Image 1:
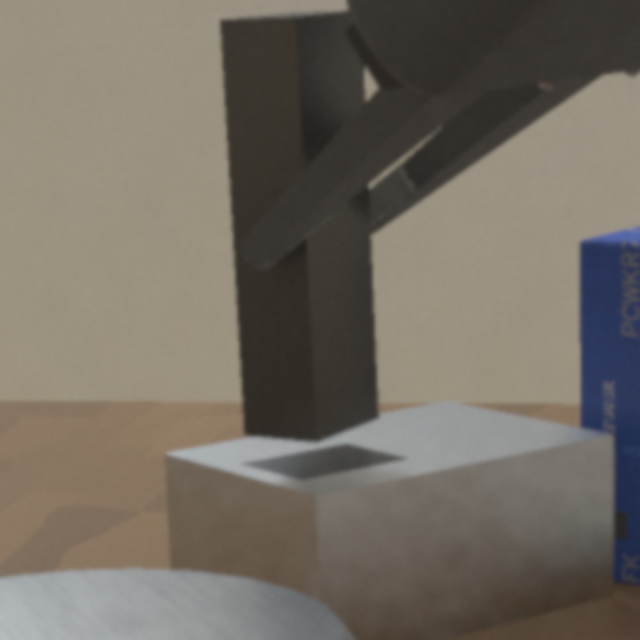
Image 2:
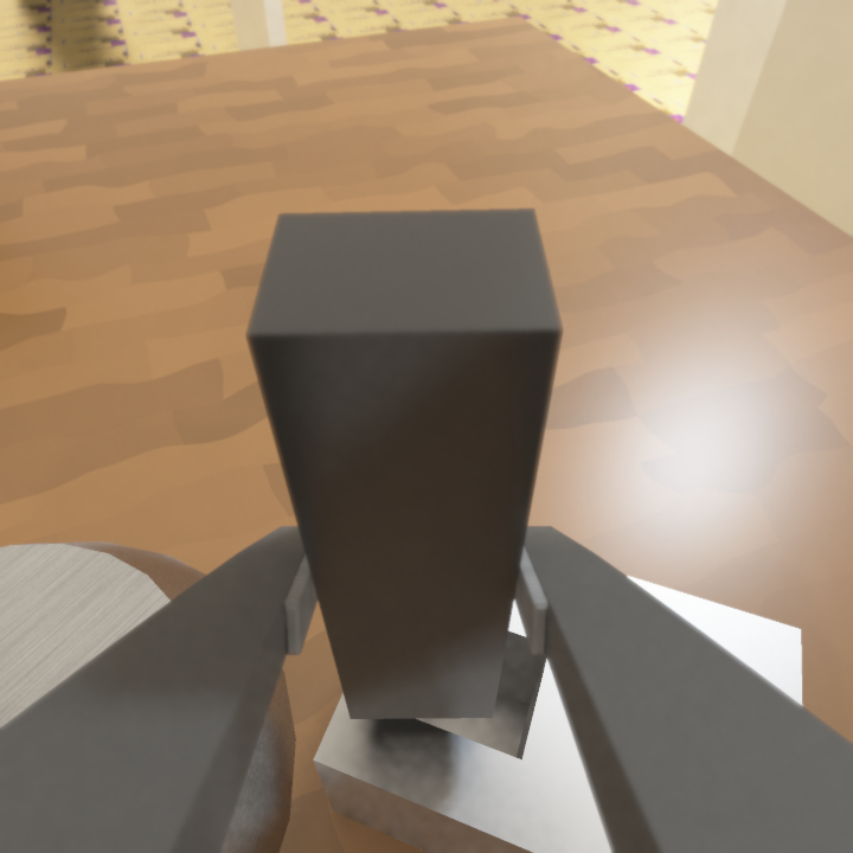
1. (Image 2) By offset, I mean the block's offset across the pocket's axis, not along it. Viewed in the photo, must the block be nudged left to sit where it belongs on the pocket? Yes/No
No

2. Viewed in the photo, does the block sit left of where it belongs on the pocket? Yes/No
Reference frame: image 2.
Yes

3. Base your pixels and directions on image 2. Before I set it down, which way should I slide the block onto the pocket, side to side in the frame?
Right

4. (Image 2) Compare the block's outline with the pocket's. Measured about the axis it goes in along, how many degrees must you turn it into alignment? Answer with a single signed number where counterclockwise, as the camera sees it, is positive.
-21 degrees

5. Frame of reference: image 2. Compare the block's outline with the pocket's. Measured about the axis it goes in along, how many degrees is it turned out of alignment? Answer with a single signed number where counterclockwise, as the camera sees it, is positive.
+21 degrees

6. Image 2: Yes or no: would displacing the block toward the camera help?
No

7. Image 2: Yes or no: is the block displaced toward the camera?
Yes

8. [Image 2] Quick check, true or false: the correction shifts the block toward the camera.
False
